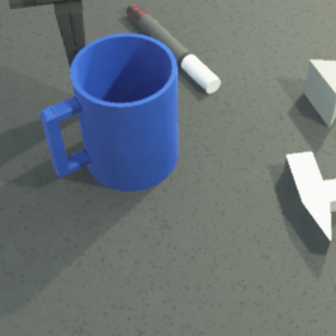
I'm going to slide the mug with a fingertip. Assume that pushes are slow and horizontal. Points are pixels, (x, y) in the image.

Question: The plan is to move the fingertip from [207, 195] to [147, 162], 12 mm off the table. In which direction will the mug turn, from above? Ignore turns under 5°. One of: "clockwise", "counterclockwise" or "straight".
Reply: straight

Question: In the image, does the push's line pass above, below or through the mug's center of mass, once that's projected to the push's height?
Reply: Through it

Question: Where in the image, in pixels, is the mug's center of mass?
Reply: [122, 122]

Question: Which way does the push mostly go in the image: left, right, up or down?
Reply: left
